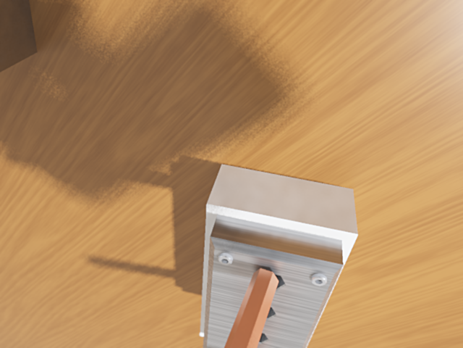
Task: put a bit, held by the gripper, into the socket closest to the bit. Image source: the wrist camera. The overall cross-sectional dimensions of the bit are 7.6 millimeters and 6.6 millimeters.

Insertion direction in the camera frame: [0.20, -0.60, 0.77]

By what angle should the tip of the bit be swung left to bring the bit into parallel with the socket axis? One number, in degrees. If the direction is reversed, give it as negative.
10

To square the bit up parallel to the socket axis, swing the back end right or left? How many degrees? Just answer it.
Right, 10 deg
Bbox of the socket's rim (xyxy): [258, 273, 284, 289]
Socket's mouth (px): (271, 281)

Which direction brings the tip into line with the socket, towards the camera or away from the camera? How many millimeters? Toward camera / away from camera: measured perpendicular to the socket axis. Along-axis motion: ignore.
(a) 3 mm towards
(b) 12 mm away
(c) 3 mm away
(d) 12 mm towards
c
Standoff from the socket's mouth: 1 mm
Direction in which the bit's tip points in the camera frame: [0.36, -0.60, 0.71]
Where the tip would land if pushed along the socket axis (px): (266, 273)
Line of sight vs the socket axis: 55 deg
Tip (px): (266, 275)
